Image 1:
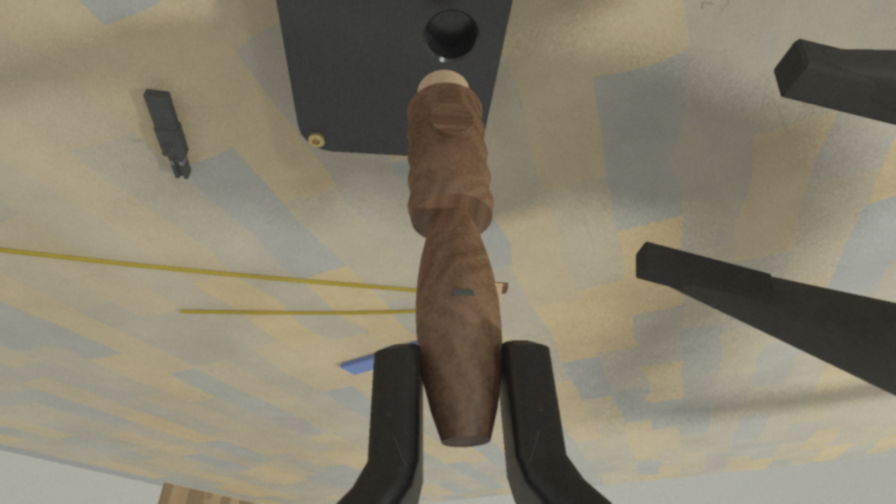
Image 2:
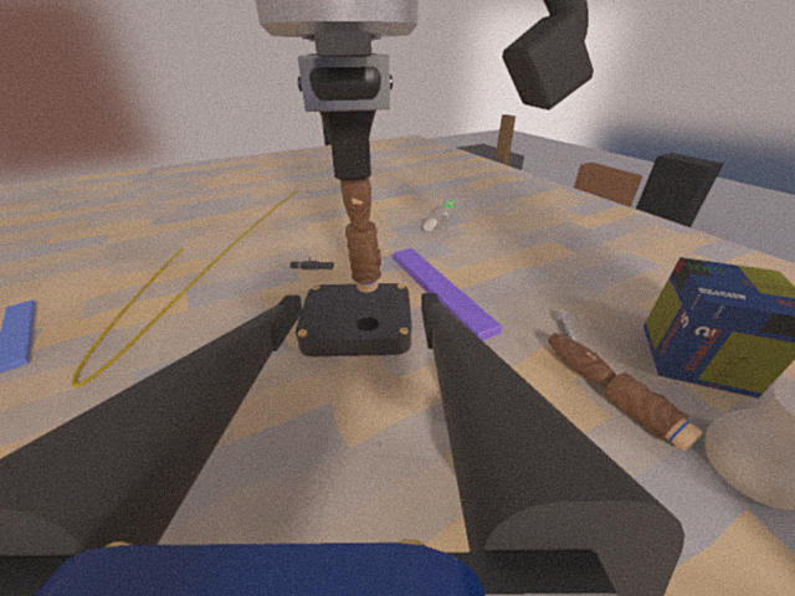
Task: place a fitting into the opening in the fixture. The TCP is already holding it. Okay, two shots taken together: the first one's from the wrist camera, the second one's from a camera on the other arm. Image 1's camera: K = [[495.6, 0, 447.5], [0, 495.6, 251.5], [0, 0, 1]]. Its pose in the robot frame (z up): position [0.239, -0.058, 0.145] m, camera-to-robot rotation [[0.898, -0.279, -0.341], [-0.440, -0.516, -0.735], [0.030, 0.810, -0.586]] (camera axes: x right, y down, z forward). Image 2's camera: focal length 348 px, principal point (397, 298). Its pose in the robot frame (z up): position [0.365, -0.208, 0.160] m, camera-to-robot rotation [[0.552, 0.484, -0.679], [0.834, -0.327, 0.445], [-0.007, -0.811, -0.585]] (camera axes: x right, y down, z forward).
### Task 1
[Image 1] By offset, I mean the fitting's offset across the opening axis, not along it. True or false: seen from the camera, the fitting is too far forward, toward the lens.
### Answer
True
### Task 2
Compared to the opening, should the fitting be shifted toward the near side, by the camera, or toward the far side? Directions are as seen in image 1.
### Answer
Toward the far side, 1.9 mm.
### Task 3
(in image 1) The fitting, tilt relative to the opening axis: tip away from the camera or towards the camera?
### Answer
Towards
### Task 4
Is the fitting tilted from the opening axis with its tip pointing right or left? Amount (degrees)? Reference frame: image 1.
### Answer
1 deg left
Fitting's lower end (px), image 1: (443, 90)
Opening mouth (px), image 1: (451, 37)
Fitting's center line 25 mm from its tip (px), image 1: (448, 166)
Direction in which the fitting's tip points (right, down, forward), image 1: [-0.05, -0.83, 0.55]
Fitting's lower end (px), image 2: (367, 286)
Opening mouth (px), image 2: (367, 323)
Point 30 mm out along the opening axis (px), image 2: (364, 284)
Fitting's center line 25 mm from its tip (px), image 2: (363, 250)
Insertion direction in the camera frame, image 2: [0.01, 0.81, 0.58]
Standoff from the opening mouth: 26.5 mm
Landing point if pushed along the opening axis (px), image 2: (370, 320)
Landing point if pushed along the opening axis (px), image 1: (441, 31)
